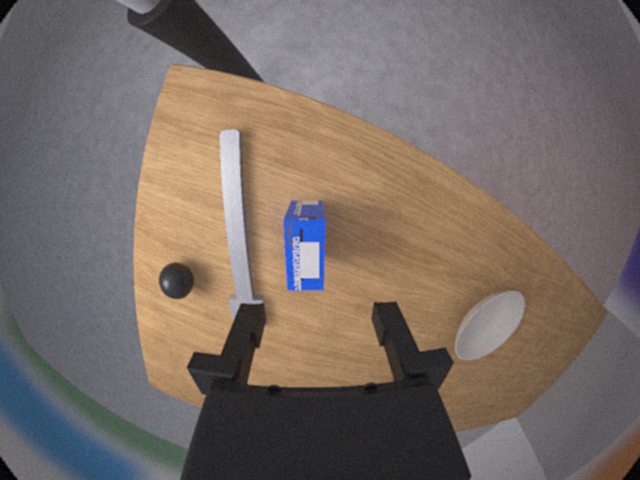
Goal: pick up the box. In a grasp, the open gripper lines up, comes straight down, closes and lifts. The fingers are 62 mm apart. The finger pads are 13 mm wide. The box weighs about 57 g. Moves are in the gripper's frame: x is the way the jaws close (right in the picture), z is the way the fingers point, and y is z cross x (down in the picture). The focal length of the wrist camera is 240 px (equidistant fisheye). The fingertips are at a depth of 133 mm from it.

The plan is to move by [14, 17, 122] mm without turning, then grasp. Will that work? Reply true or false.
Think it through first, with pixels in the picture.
Open fingertips: [300, 250] and [358, 250]
Their height above the table: 56 mm
Way in: a finger hits the box at [297, 255].
Answer: false
